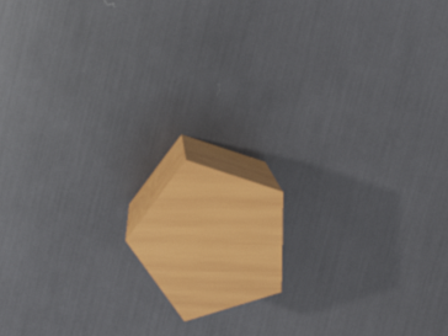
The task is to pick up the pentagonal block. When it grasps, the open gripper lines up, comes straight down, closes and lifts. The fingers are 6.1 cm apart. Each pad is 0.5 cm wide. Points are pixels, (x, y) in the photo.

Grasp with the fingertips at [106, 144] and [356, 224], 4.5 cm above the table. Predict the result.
The fingers miss it, and close on air.
